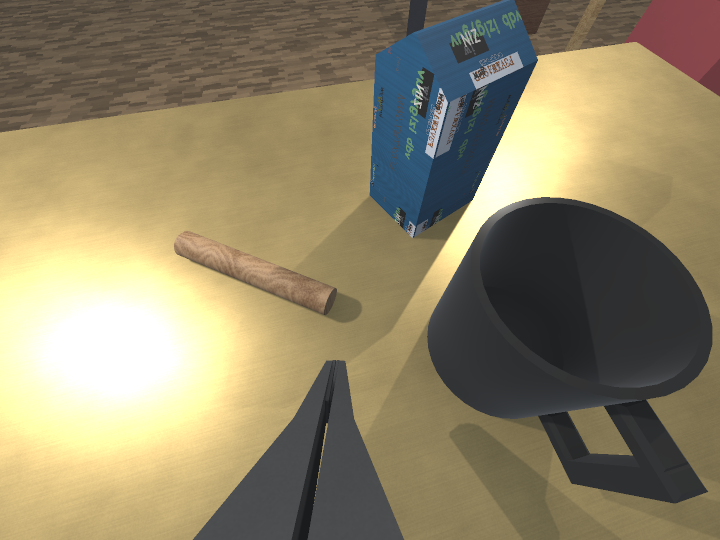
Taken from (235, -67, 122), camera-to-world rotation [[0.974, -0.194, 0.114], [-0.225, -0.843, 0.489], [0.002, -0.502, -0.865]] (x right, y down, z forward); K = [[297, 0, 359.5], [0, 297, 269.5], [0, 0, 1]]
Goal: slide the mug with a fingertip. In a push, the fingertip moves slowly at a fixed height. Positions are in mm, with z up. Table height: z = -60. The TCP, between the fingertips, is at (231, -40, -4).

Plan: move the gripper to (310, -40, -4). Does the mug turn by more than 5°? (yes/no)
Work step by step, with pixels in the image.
The push goes from (336, 369) to (511, 327).
In the image, it goes mostly right.
The center of mass is at (527, 335). Projected to the push's height, it's at (550, 320).
The push's line passes through the center of mass.
Pushing right, through the center of mass, slides it with almost no turn.
Answer: no
